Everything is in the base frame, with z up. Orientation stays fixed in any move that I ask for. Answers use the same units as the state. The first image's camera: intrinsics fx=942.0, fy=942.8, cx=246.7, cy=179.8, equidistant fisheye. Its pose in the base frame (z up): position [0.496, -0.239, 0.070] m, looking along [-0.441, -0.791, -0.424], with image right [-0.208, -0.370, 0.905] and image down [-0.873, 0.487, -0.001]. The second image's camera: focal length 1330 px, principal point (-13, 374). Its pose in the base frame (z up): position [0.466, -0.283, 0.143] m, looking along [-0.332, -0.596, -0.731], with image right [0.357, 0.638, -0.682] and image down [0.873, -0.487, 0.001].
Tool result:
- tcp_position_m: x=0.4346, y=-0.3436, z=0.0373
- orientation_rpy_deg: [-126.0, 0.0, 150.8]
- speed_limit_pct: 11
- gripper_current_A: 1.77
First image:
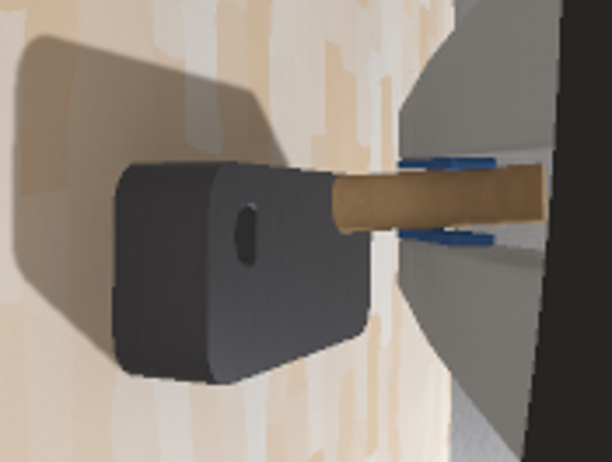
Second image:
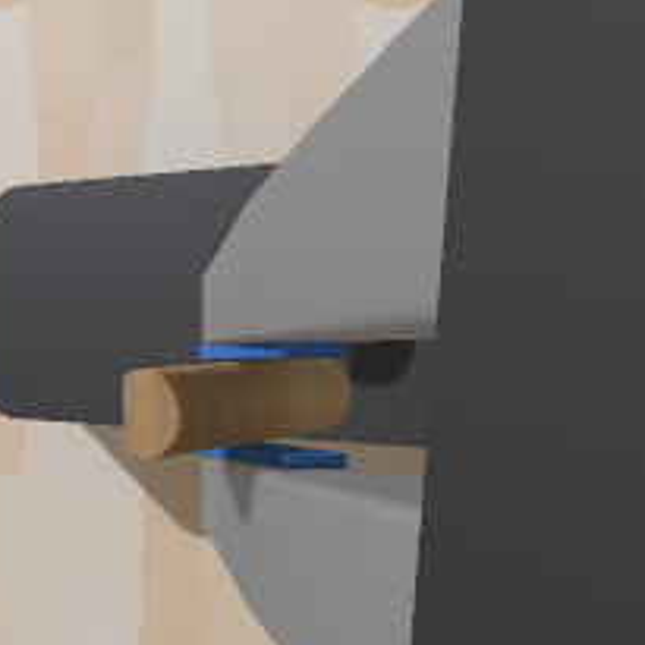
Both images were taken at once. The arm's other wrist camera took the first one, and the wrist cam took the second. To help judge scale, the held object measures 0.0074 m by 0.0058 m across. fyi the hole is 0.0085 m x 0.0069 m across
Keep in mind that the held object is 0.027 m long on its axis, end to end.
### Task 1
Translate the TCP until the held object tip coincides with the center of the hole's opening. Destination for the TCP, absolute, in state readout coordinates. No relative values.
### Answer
x=0.4302, y=-0.3423, z=0.0235
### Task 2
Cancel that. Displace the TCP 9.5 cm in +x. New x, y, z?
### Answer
x=0.5296, y=-0.3436, z=0.0373
